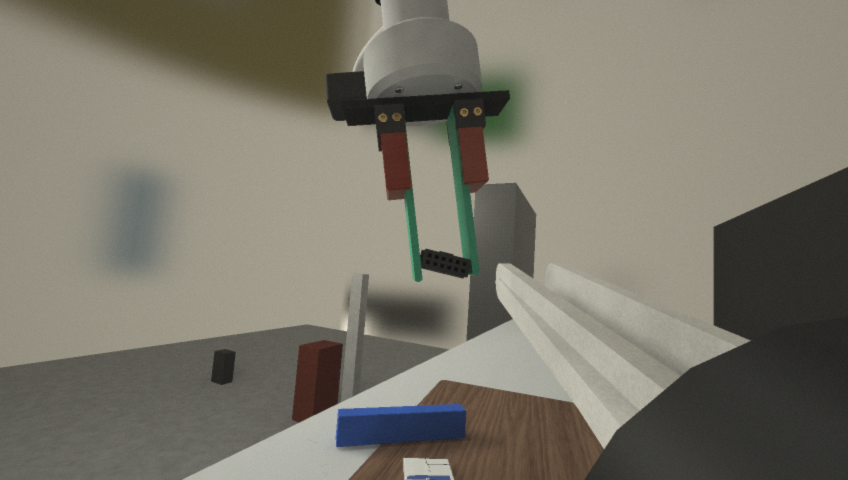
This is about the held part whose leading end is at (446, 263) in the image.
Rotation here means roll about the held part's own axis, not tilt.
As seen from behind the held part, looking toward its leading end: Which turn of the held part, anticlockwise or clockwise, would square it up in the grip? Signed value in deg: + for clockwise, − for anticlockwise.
20
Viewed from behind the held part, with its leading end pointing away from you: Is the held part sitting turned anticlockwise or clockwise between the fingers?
Anticlockwise
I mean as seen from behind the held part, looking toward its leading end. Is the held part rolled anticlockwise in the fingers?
Yes
